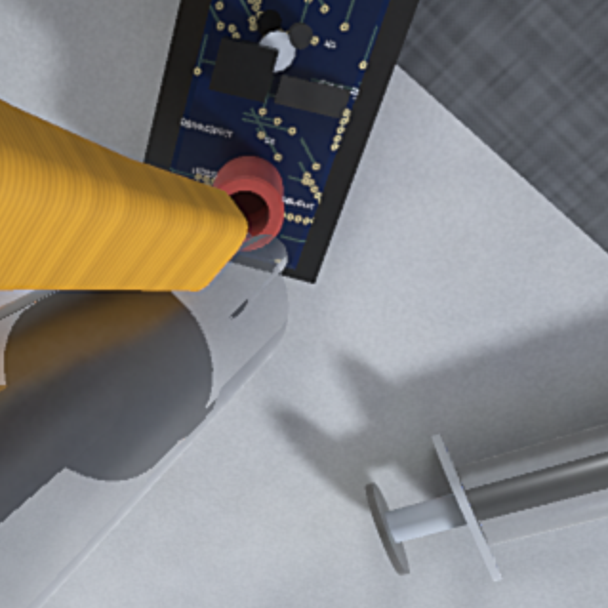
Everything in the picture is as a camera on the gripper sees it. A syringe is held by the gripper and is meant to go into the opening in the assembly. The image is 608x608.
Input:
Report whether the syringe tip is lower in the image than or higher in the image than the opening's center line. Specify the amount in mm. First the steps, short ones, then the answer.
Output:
Tip at (265, 255), opening at (244, 214)
Gap along the axis ≈ 24.5 mm
Pushed straight in, it lands at (267, 198)
Its miss has a component of 17.3 px up in the image
Scale that way ≈ 7.15 px/mm
Offset = 17.3 / 7.15 = 2.4 mm
Final answer: 2.4 mm higher

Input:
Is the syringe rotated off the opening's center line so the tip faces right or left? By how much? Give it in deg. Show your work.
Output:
Tip at (265, 255)
30 mm back along its center line: (130, 356)
If it were straight, that would be at (262, 390)
The difference has a component of 134.6 px left
At about 13.97 px/mm, that's 134.6 / 13.97 = 9.6 mm
Its rear end leans asin(9.6 / 30) = 19° that way, so its tip points right
Final answer: 19 degrees right

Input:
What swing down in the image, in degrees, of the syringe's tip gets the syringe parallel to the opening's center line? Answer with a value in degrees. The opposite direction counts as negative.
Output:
-2

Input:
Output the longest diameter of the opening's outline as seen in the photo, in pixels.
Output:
51

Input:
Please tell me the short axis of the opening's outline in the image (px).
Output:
48

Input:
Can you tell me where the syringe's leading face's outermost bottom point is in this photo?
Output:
(263, 276)

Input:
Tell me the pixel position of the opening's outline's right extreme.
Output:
(269, 216)

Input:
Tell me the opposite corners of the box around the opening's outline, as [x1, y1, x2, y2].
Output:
[219, 190, 269, 238]

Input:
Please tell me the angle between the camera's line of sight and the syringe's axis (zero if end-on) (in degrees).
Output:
24
